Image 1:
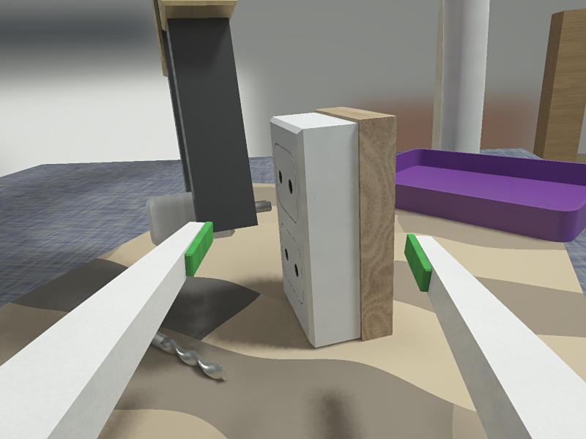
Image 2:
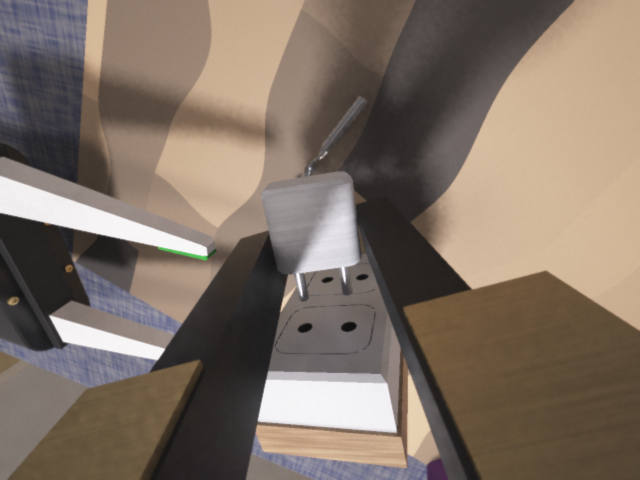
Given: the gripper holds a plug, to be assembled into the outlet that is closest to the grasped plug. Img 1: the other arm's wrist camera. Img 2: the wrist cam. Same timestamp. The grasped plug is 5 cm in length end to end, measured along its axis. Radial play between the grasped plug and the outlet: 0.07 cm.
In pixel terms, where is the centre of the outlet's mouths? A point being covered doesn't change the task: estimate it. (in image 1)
(285, 181)
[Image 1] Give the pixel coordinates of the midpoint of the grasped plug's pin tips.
(268, 205)
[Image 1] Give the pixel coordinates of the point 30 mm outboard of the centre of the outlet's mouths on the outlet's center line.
(218, 190)
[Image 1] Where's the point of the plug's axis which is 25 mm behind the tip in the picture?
(213, 212)
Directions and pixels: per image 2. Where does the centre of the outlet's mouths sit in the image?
(326, 327)
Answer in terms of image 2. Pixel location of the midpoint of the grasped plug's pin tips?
(325, 296)
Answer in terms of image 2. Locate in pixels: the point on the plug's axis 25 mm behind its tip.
(316, 242)
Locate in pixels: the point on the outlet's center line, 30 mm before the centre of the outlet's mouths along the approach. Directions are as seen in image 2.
(309, 262)
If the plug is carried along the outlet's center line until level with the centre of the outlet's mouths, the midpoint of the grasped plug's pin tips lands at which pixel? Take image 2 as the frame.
(330, 313)
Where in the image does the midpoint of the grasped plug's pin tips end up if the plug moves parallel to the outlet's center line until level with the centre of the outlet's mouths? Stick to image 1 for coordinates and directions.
(287, 202)
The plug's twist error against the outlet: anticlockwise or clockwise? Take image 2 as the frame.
The twist error is anticlockwise.
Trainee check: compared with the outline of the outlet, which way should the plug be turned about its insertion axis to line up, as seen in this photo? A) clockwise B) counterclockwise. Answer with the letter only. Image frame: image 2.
A
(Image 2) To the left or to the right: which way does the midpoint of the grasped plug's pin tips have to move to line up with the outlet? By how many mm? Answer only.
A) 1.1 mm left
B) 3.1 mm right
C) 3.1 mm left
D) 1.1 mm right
C
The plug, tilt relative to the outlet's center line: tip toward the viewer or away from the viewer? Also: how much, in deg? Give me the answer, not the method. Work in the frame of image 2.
1 degree away
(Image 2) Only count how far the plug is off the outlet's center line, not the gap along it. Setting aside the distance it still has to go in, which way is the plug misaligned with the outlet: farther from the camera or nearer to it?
Farther
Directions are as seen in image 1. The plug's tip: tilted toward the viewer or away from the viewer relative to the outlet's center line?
toward
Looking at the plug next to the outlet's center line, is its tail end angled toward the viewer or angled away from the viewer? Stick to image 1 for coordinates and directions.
away
